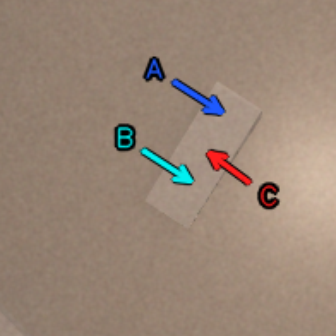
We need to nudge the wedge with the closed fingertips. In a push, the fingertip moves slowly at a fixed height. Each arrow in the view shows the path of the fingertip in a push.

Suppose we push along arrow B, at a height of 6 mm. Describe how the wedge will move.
It slides, and turns counterclockwise by about 25° (seen from above).
